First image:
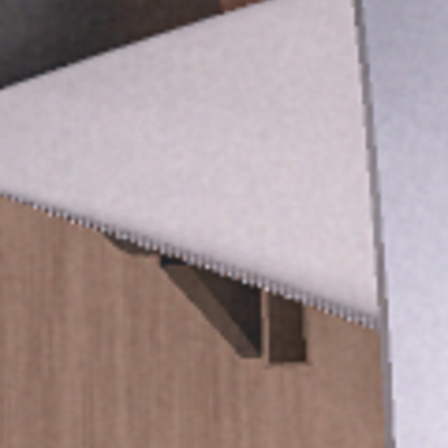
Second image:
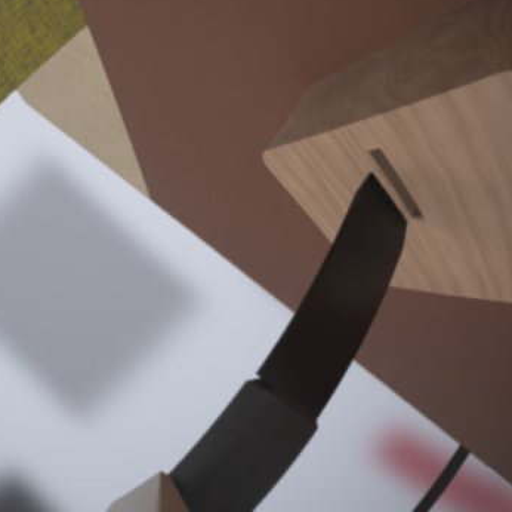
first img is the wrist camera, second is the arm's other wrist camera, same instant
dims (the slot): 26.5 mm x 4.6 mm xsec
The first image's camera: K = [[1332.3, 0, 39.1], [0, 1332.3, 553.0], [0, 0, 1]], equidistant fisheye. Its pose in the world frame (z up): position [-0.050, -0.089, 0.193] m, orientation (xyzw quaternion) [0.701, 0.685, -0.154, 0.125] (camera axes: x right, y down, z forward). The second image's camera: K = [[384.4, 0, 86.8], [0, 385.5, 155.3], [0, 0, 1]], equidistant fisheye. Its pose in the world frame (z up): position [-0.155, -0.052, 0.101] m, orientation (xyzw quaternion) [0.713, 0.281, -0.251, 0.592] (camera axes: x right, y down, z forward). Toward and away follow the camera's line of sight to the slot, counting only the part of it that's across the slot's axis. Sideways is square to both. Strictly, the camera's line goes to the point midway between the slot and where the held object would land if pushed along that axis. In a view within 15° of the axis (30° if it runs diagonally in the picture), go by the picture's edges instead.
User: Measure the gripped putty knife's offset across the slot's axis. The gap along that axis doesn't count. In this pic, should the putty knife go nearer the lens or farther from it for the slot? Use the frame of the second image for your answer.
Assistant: Nearer

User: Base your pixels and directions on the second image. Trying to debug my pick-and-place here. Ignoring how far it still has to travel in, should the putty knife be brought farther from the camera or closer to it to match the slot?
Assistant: Closer

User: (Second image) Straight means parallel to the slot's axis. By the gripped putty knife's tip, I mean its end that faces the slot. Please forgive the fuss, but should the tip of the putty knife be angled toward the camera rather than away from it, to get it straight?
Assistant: Yes

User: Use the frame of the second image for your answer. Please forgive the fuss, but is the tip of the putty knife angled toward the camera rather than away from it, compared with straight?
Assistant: No

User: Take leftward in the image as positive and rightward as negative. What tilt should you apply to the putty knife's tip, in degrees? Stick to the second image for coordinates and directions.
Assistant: -6°

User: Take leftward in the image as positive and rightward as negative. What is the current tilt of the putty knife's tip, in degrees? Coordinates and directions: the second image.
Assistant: 6°
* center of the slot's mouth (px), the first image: [281, 256]
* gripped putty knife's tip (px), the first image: [255, 270]
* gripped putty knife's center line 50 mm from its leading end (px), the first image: [184, 150]
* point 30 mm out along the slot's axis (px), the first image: [217, 184]
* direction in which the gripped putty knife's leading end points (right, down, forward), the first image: [0.28, 0.00, 0.96]
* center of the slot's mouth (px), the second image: [397, 186]
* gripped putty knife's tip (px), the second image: [389, 197]
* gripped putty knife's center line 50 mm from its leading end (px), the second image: [309, 366]
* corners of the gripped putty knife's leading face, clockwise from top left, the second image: [369, 172], [372, 171], [407, 221], [404, 222]
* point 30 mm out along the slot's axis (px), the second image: [346, 280]
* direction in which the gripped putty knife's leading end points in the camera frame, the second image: [0.65, -0.71, 0.29]
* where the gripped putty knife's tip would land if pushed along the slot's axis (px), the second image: [392, 192]
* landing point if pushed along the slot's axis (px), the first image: [258, 273]
